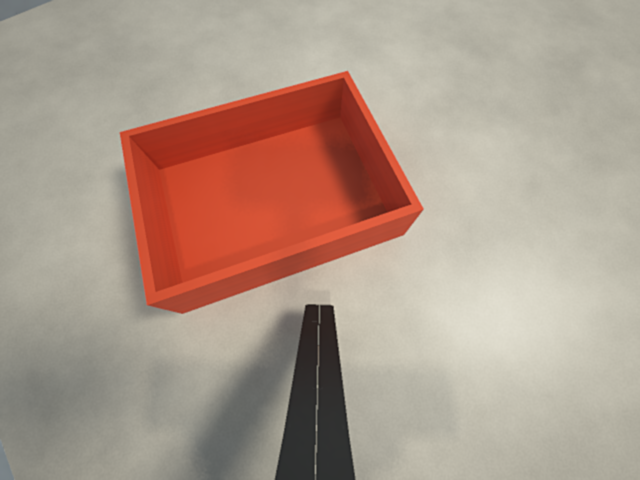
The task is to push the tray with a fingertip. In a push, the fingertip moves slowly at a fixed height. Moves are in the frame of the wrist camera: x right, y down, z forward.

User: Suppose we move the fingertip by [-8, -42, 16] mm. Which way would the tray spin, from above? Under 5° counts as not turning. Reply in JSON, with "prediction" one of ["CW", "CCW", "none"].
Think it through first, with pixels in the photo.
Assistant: The push goes from [319, 310] to [303, 219].
In the photo, it goes mostly up.
The center of mass is at [270, 191].
The push's line passes right of the center of mass.
Pushing up, right of the center of mass, turns it counterclockwise.
Answer: {"prediction": "CCW"}
